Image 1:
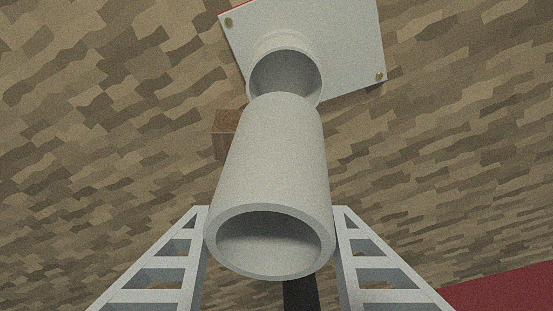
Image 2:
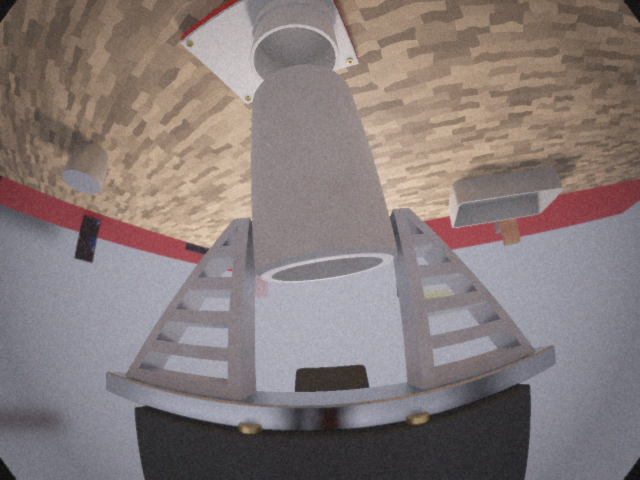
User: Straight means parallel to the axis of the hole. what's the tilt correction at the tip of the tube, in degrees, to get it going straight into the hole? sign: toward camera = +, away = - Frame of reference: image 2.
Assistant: +4°
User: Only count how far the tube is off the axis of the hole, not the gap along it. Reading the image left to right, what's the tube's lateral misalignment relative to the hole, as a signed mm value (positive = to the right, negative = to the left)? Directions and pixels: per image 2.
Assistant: +3.4 mm
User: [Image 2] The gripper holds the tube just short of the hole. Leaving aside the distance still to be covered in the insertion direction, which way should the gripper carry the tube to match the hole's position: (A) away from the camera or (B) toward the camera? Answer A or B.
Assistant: A
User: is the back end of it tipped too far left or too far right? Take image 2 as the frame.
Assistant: right
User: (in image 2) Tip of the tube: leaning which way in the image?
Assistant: Left
